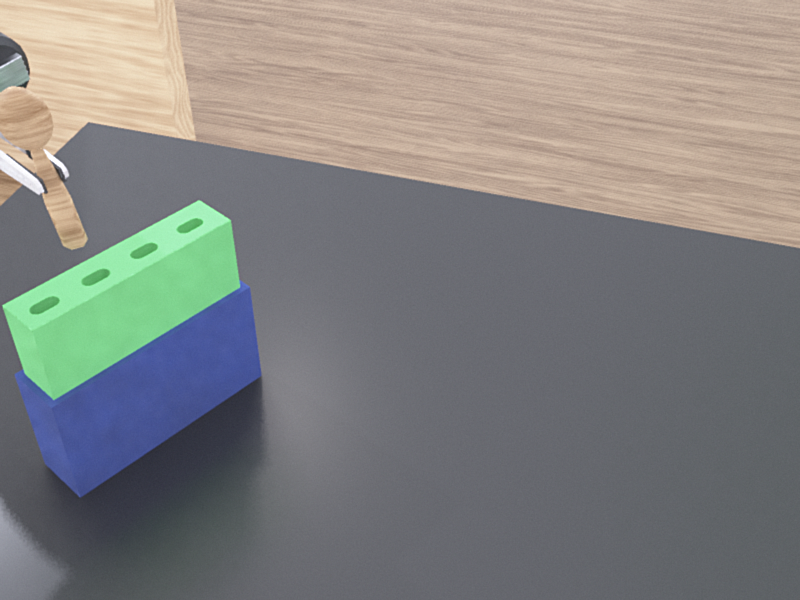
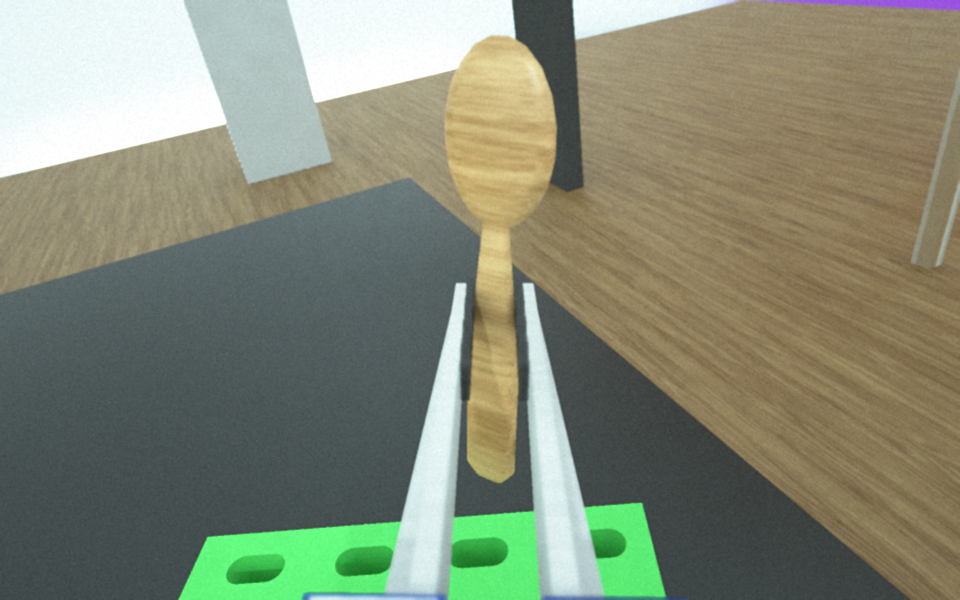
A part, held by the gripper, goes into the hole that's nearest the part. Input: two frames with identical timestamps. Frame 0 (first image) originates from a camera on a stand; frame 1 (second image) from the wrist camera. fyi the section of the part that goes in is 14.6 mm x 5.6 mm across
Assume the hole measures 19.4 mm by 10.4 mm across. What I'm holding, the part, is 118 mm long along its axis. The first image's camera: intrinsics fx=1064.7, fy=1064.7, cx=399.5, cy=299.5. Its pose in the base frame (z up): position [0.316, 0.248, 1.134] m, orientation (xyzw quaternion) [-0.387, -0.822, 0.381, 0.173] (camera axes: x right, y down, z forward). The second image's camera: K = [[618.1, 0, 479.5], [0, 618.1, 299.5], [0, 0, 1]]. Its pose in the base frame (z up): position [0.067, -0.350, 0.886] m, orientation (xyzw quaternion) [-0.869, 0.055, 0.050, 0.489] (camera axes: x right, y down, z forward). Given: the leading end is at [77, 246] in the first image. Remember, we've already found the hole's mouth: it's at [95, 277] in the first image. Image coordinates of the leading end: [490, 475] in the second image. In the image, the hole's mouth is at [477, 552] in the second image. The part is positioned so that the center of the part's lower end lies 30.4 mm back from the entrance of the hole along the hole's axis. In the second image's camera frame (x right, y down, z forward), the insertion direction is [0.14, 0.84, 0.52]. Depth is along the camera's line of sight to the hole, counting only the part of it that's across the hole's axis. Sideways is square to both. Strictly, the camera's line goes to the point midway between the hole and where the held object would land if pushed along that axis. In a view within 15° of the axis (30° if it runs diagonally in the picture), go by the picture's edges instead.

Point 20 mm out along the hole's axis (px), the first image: [89, 251]
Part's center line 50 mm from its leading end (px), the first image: [51, 184]
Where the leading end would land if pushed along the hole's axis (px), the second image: [503, 542]
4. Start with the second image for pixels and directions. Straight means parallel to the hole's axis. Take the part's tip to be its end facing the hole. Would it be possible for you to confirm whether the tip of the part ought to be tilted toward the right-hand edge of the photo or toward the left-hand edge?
It ought to be tilted toward the right-hand edge.
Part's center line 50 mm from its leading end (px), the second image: [493, 325]
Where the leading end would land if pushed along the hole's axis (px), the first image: [87, 285]
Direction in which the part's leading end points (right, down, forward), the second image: [-0.01, 0.89, 0.46]
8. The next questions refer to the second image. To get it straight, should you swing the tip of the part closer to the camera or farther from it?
farther
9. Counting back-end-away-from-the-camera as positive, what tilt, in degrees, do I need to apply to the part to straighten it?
-3 degrees
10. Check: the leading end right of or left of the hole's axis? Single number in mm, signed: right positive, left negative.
8.5
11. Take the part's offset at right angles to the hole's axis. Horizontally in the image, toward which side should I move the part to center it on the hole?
The left.
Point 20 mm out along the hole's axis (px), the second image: [468, 509]
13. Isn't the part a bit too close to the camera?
No
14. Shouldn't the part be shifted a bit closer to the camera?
Yes
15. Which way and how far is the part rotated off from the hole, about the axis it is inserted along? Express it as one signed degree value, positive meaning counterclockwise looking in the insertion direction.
-29°
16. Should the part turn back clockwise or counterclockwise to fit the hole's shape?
counterclockwise
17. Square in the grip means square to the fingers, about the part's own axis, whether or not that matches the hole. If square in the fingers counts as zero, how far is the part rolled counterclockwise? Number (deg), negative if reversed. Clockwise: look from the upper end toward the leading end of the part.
-29
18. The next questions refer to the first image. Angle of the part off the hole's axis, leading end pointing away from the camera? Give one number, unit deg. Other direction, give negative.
8
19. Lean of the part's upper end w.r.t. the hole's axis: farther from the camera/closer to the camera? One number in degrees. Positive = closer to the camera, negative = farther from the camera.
8
